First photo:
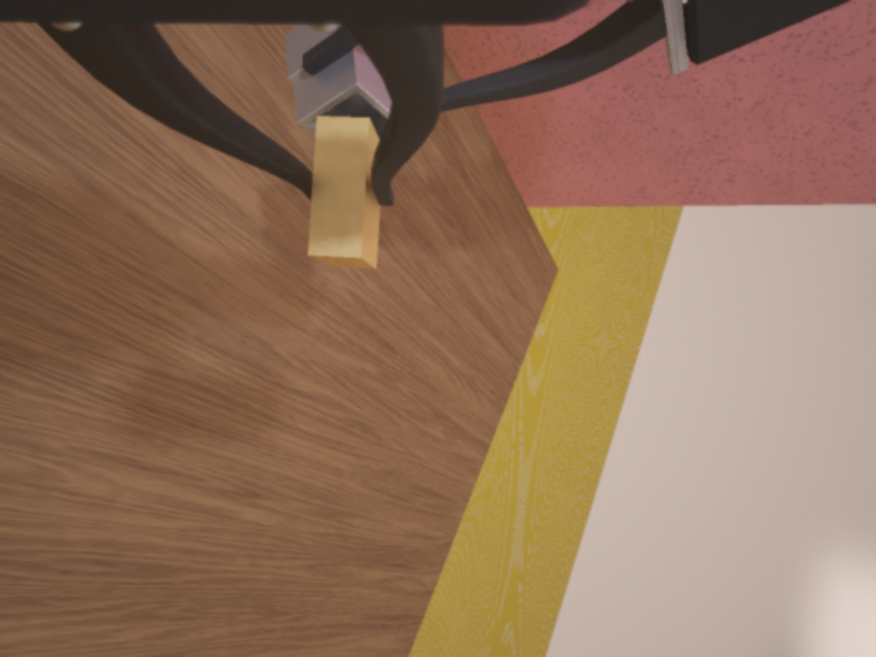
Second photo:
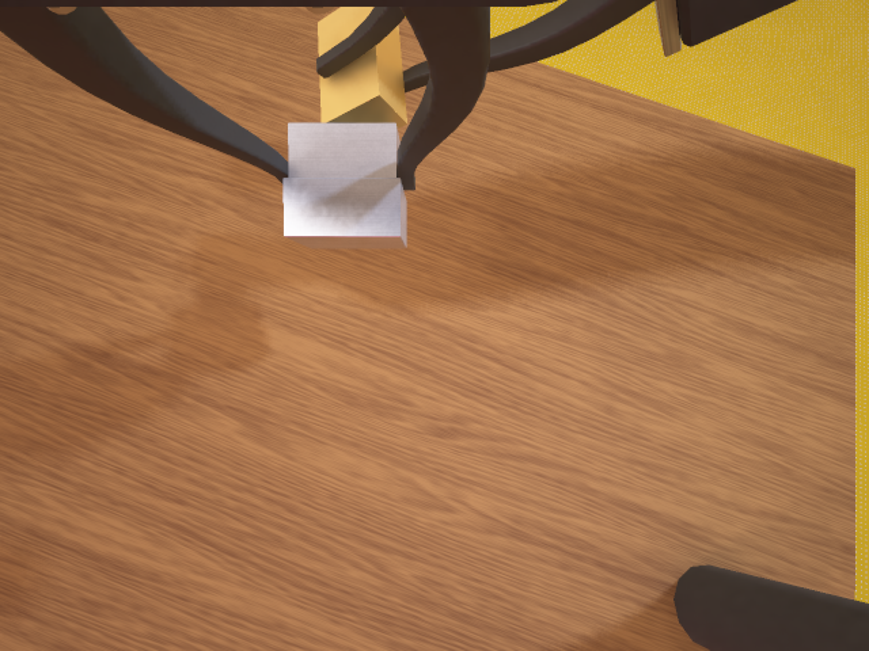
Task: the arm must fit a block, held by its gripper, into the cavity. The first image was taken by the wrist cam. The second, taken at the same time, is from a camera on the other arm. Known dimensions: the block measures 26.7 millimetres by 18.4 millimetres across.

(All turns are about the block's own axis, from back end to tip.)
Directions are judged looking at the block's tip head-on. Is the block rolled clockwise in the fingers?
yes
